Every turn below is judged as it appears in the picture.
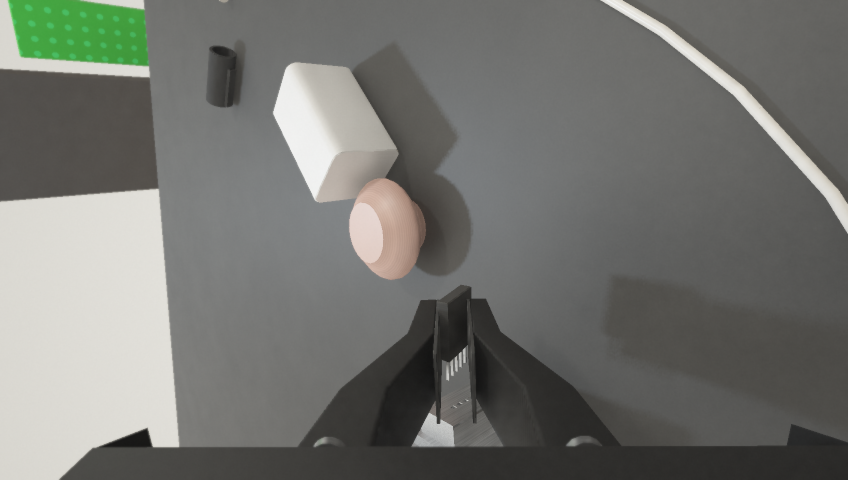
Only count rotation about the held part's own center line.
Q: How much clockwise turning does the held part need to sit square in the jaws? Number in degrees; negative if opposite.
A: -30

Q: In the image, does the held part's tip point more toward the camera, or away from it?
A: away
